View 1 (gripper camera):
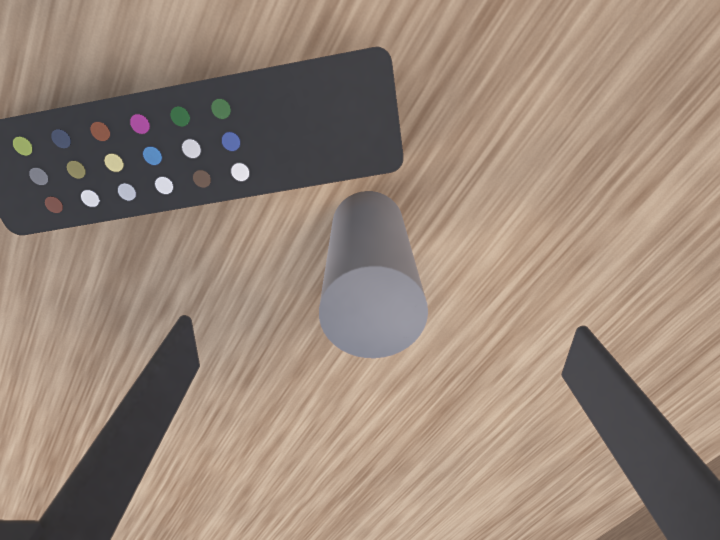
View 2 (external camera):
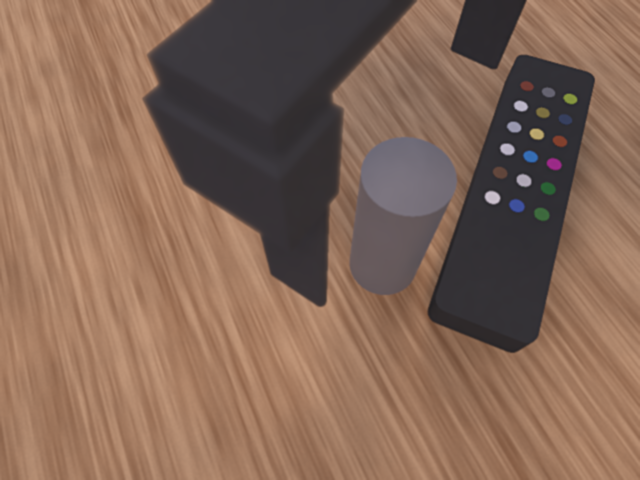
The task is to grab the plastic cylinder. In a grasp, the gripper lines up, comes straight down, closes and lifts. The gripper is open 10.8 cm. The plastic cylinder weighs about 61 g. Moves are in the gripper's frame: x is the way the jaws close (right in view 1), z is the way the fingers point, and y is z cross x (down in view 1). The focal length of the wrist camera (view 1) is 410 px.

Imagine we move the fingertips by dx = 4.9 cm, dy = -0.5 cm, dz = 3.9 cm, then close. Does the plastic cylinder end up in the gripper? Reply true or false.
false

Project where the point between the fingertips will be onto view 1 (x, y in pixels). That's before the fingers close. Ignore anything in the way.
(509, 274)

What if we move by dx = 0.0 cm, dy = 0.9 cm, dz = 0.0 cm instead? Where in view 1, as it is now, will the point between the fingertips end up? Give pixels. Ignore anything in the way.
(382, 370)

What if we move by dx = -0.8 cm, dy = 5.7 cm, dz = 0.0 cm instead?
(351, 476)
